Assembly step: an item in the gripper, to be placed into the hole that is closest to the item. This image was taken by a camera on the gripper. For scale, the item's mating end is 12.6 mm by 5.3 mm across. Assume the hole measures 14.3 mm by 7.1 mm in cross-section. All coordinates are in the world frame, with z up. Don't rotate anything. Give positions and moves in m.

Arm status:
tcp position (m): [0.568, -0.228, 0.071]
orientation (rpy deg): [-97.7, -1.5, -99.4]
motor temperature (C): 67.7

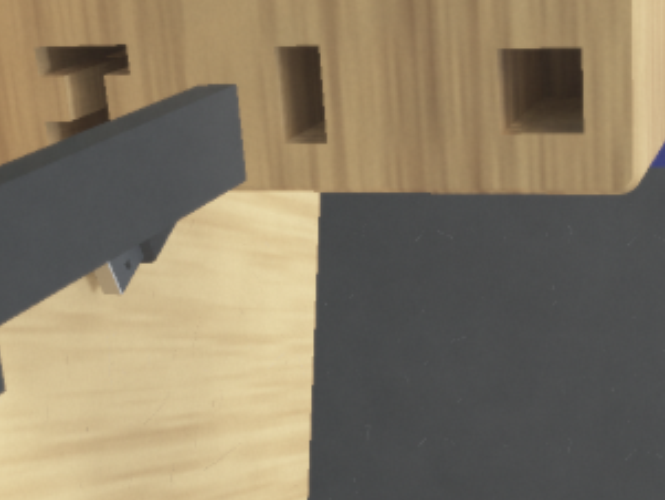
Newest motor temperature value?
67.7 C

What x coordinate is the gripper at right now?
0.568
